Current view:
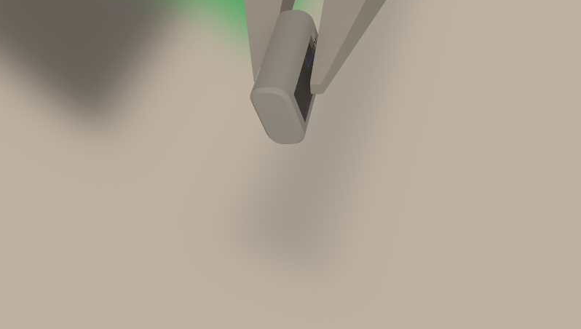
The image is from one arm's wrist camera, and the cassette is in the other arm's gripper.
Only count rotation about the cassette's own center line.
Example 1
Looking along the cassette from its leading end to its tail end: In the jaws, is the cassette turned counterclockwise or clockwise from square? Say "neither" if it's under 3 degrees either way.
Counterclockwise

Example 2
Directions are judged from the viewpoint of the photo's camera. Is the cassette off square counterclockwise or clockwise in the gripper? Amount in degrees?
Counterclockwise, 12 degrees
